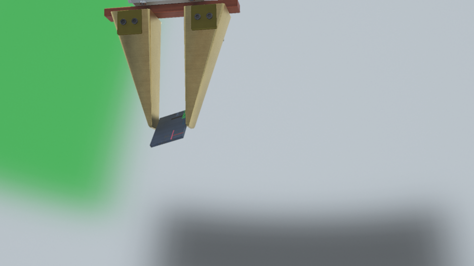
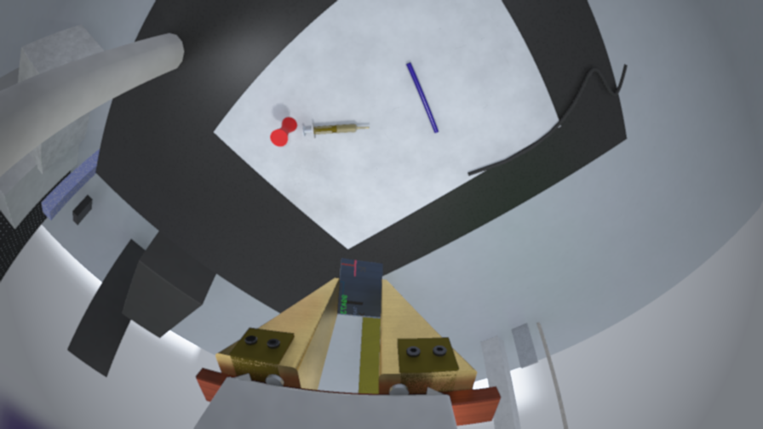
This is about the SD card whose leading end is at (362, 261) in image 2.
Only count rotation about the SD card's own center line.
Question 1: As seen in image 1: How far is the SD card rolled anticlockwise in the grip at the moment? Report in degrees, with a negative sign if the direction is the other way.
17
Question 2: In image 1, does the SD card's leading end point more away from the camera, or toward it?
toward
